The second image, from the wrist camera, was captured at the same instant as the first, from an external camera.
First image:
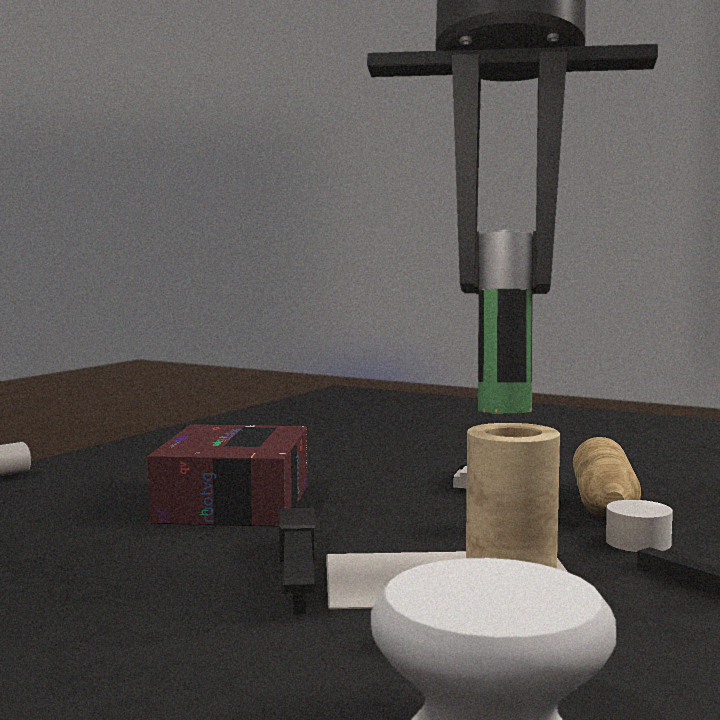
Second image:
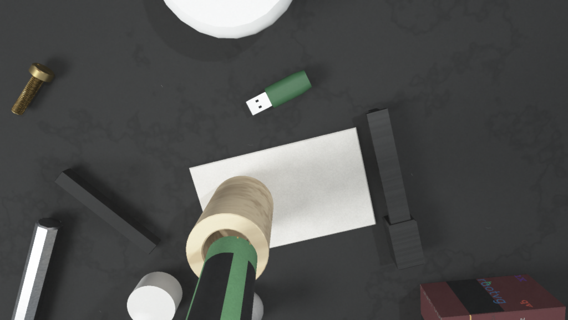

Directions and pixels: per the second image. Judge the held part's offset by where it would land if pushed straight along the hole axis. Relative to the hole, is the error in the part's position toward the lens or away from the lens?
Toward the lens
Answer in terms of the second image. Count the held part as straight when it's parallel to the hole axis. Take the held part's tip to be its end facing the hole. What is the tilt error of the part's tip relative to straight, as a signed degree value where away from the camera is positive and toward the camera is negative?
-5.9°
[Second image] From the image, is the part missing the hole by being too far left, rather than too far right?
No
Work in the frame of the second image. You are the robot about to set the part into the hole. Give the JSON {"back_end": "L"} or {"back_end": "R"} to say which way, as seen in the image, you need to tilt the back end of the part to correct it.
{"back_end": "L"}
